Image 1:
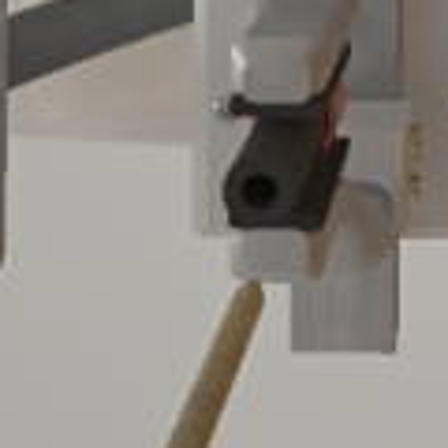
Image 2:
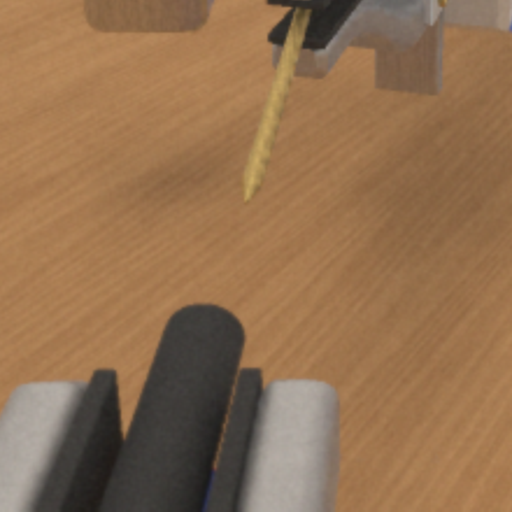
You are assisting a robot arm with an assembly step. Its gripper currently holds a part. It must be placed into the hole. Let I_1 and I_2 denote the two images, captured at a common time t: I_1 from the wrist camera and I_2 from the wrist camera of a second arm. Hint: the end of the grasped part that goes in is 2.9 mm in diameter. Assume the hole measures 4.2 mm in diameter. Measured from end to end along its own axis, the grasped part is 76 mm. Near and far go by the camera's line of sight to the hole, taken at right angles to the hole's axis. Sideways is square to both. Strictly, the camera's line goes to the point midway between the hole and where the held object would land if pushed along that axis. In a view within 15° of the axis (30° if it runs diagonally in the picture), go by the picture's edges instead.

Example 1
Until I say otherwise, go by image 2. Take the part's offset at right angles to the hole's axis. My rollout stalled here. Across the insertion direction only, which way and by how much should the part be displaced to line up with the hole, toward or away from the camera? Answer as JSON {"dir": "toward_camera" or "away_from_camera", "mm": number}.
{"dir": "toward_camera", "mm": 4.5}

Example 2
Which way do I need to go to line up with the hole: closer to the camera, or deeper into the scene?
Closer to the camera.
